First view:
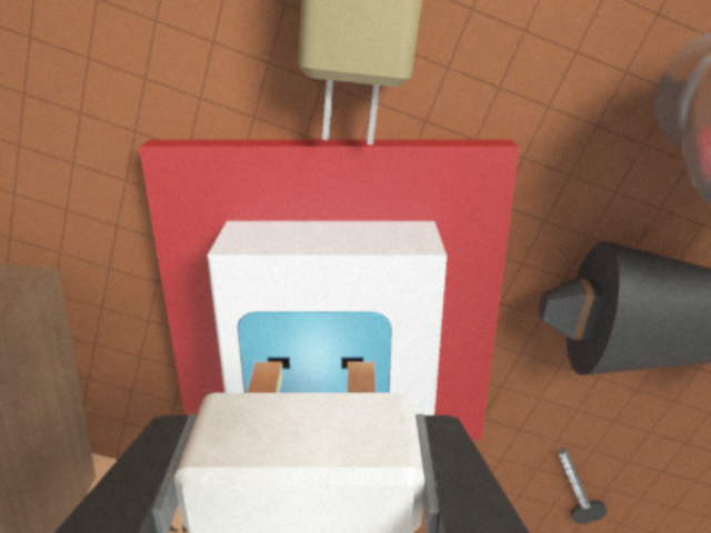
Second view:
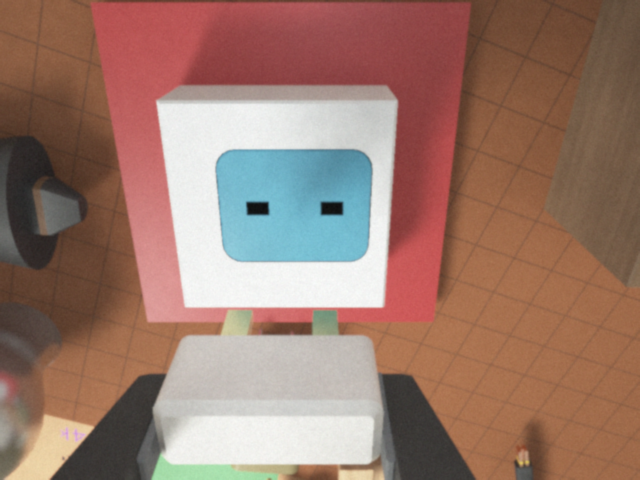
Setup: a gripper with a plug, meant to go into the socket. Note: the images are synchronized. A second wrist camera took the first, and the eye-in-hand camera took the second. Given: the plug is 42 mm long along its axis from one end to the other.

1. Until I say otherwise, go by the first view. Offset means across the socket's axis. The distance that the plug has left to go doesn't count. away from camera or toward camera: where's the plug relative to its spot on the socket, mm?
toward camera, 19 mm
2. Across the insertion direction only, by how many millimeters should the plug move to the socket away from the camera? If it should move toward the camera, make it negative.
+19 mm
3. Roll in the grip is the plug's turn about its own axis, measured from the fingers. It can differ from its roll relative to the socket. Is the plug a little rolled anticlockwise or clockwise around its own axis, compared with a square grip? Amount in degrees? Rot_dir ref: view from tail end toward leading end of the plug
0°
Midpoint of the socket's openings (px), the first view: (315, 363)
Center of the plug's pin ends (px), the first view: (315, 367)
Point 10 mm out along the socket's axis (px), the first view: (313, 384)
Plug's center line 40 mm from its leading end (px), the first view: (300, 503)
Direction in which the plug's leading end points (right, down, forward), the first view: [0.00, -0.44, 0.90]
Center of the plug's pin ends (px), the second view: (283, 315)
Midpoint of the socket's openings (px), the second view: (294, 208)
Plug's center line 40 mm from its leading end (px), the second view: (269, 434)
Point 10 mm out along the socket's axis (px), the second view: (293, 222)
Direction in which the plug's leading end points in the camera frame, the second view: [0.00, -0.44, 0.90]
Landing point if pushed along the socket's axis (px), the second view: (288, 264)
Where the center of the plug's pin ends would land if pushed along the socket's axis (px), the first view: (321, 309)
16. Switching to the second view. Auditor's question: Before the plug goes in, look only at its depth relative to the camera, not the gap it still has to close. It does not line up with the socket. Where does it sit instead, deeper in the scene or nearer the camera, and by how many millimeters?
Deeper in the scene, 19 mm
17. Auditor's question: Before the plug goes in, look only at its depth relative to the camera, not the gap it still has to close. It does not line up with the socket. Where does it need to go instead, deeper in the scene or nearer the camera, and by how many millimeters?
Nearer the camera, 19 mm
